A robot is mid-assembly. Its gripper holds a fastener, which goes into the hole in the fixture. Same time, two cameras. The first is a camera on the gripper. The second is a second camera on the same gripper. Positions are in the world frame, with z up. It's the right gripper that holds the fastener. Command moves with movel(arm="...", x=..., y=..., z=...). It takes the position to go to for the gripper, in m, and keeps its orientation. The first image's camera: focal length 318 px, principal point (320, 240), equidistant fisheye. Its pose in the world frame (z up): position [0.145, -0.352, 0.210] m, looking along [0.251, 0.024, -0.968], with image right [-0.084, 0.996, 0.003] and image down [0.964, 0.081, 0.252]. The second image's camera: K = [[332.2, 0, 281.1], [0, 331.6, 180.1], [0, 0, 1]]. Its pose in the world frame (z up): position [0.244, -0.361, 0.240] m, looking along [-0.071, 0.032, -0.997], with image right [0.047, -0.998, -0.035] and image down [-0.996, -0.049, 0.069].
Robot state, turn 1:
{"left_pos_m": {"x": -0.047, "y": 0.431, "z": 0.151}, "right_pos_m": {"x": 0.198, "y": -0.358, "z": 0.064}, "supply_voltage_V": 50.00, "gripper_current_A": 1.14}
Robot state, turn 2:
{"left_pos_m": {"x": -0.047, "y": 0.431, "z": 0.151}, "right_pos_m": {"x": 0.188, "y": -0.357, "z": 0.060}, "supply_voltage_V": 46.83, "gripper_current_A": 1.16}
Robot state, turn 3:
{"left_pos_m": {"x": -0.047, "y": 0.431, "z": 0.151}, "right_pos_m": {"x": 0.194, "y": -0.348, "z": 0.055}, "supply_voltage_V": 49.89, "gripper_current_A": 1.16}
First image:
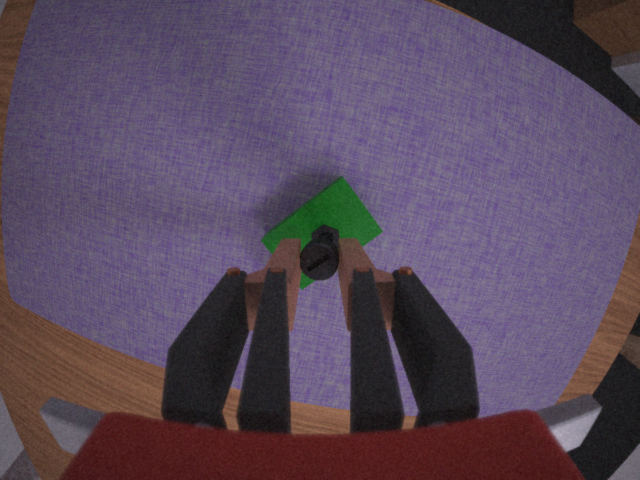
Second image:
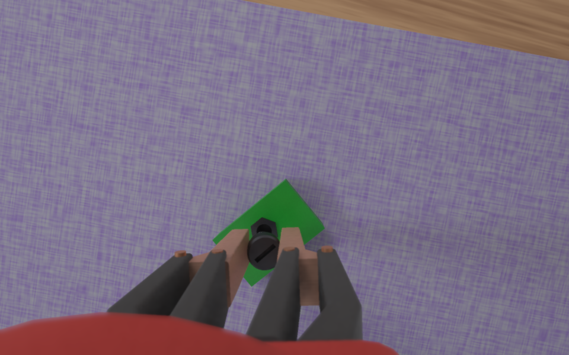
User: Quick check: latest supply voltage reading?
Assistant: 49.89 V
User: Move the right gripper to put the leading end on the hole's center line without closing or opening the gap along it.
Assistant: movel(arm="right", x=0.196, y=-0.348, z=0.055)
